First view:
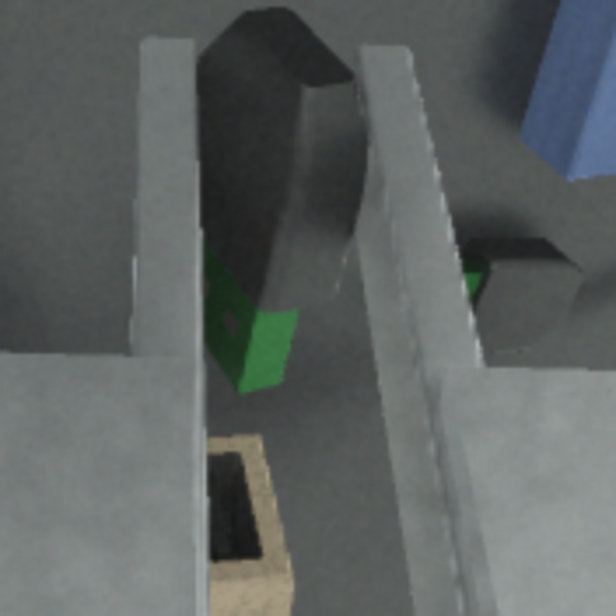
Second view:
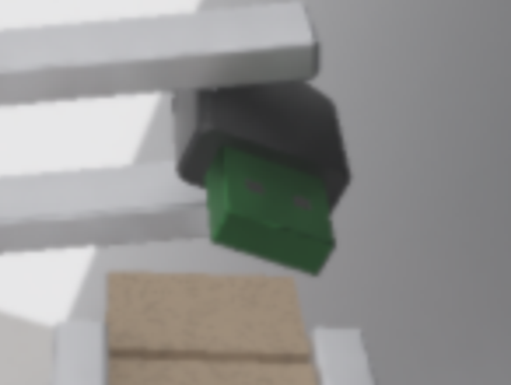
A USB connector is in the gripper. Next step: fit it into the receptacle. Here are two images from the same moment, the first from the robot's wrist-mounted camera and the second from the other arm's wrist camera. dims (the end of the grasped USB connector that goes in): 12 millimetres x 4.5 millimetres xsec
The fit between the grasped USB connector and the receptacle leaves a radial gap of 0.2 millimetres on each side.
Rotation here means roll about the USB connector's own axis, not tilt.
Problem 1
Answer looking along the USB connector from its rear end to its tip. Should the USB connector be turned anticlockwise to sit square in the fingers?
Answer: no
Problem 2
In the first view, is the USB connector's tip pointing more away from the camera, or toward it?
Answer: away
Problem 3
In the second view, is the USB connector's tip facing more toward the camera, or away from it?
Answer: toward
